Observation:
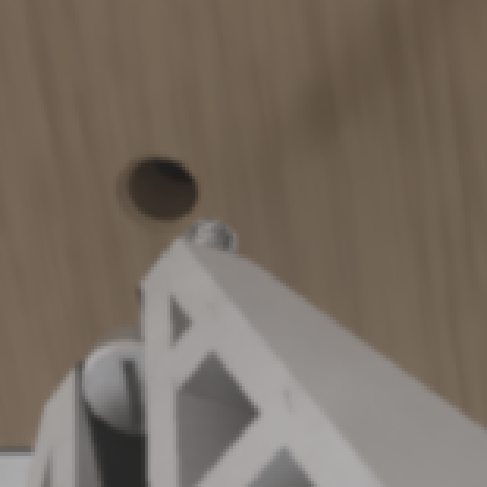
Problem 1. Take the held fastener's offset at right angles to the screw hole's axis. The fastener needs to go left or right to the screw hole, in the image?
Left
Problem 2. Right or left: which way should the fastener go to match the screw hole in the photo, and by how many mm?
Left, 5 mm
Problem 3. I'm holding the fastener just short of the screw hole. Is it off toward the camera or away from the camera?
It's off toward the camera.
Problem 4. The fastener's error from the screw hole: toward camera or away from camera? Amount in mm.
Toward camera, 2 mm.
